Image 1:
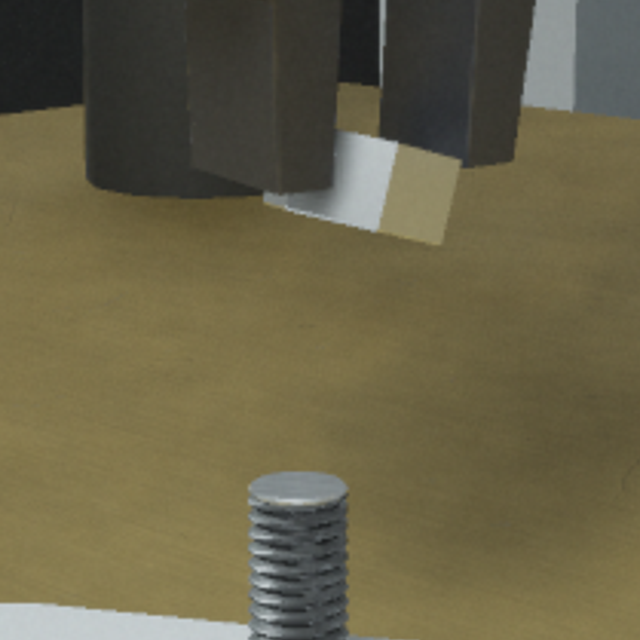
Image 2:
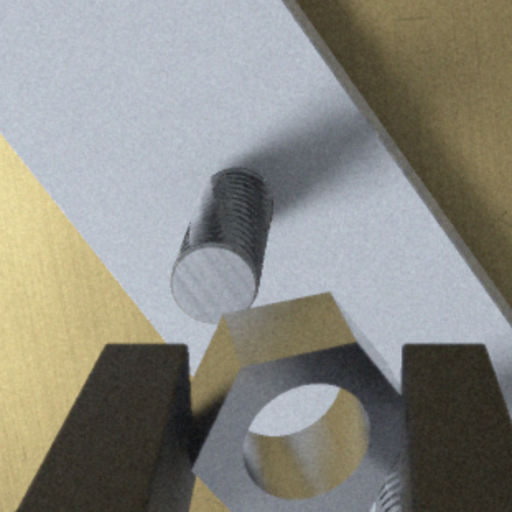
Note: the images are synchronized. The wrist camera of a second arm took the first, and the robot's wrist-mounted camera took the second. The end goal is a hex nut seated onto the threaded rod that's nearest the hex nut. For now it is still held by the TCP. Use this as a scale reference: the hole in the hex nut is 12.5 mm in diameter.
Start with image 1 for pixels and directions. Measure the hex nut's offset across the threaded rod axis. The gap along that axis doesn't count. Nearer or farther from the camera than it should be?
farther
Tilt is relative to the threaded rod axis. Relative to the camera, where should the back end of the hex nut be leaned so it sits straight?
Toward the camera
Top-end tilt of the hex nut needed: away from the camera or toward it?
The top end needs tilting 10° toward the camera.
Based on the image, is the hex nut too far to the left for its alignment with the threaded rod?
No
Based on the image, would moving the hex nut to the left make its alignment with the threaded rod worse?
No
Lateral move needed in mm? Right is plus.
-6.1 mm
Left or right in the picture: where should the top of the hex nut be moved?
Left
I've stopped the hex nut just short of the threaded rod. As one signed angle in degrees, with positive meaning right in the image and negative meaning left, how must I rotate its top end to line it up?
-13°
